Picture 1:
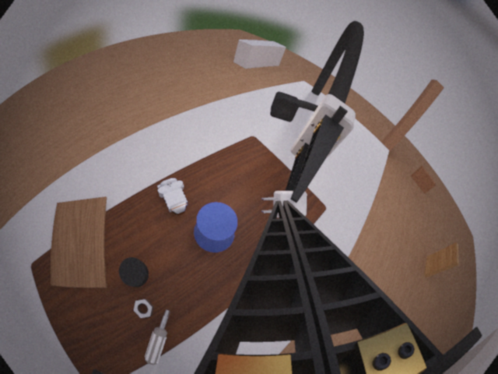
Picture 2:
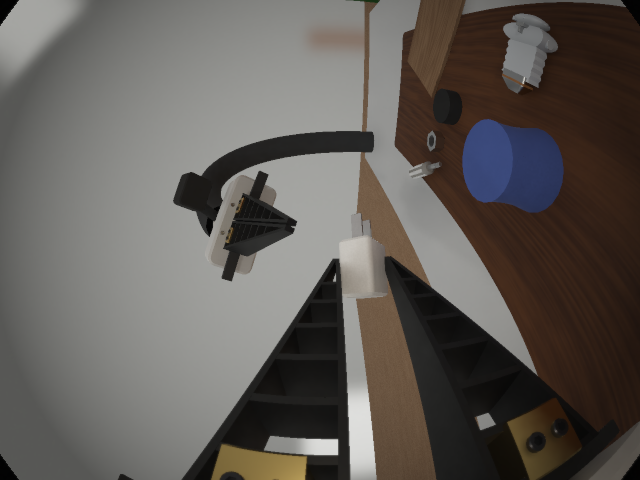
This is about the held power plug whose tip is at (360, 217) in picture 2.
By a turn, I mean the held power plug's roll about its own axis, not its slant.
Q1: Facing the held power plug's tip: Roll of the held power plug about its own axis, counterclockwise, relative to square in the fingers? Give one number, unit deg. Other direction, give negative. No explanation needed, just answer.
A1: -30
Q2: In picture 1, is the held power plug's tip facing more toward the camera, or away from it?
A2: Toward
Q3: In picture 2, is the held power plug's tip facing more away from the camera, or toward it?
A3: Away
